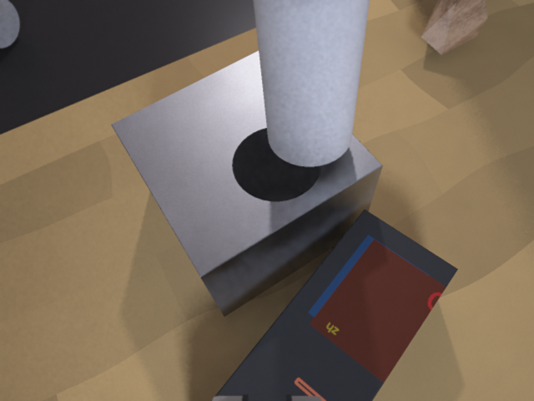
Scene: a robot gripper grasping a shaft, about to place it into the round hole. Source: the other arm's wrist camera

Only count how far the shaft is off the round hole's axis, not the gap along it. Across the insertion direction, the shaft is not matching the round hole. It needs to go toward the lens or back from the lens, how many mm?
Toward the lens, 7.9 mm.

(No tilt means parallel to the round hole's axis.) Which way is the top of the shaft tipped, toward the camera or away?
away

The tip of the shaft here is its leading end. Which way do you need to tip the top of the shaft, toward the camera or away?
toward

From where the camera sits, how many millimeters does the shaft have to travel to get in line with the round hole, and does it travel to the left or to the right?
12.3 mm, to the left
